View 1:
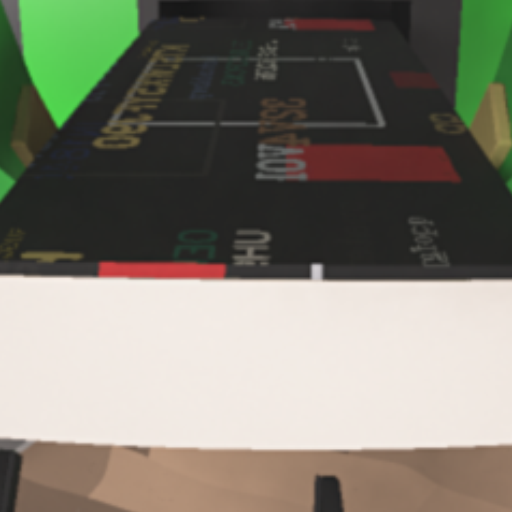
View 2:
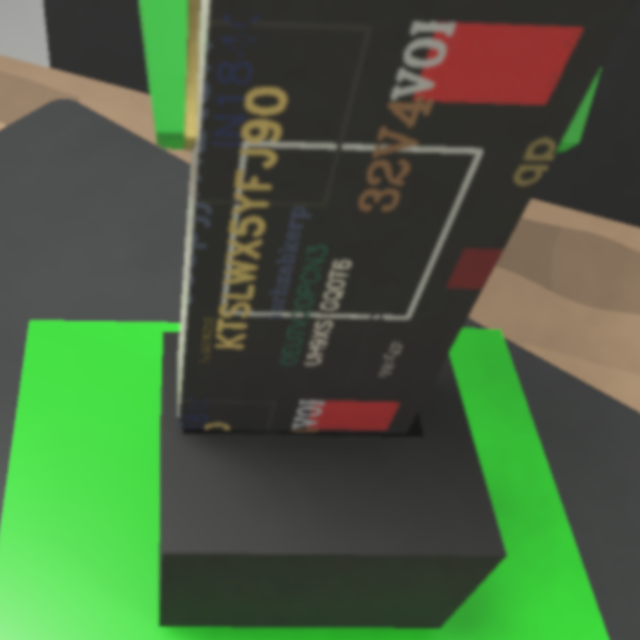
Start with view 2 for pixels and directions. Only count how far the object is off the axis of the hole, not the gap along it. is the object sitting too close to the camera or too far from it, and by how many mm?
too close to the camera, 3 mm
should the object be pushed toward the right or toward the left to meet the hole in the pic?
toward the right
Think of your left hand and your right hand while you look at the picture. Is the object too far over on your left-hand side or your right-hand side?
It's too far over on the left-hand side.
